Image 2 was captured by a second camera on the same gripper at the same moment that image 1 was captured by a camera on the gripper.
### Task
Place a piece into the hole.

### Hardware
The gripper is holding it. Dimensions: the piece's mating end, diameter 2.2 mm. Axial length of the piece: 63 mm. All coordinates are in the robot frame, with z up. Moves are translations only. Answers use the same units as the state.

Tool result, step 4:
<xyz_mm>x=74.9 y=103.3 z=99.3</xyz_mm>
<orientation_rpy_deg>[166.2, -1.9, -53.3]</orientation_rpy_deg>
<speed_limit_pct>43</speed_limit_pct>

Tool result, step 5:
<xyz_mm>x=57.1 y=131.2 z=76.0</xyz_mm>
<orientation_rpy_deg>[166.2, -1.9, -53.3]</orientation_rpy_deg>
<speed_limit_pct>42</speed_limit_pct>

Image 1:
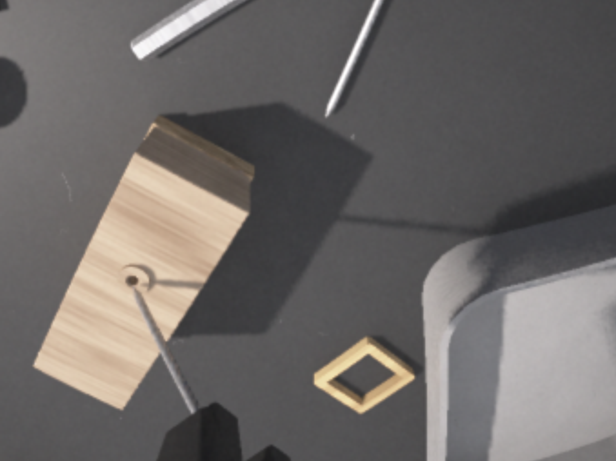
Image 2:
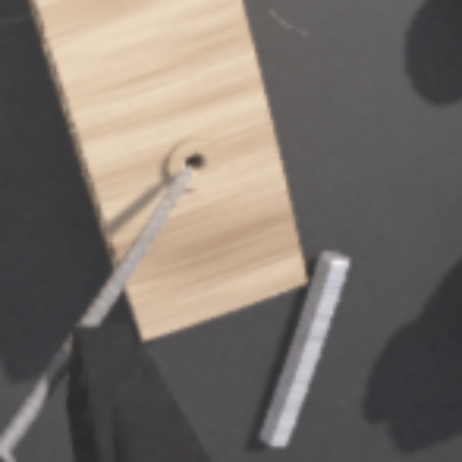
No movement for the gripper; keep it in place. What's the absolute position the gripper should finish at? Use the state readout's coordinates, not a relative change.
x=57.1 y=131.2 z=76.0
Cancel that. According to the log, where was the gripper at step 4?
x=74.9 y=103.3 z=99.3
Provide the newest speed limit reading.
42%
